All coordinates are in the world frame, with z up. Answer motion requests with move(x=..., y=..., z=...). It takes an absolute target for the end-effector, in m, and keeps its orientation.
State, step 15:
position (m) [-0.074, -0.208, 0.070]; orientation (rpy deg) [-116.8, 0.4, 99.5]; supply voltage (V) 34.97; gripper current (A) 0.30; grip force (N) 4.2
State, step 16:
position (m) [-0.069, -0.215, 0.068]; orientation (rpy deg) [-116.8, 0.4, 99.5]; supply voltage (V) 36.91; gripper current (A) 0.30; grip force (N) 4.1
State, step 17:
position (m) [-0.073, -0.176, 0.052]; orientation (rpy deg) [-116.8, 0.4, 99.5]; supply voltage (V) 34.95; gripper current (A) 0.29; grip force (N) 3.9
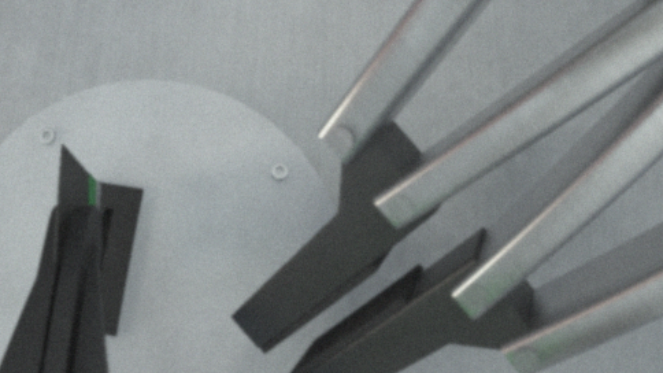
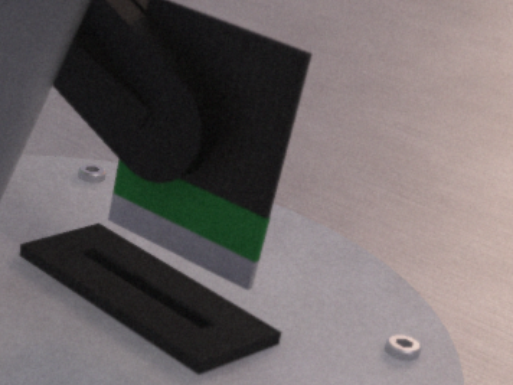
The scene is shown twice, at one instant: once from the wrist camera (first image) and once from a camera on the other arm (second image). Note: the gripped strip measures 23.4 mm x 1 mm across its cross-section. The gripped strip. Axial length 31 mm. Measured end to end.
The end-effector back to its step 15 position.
move(x=-0.074, y=-0.208, z=0.070)
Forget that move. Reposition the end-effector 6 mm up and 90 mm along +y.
move(x=-0.073, y=-0.086, z=0.058)
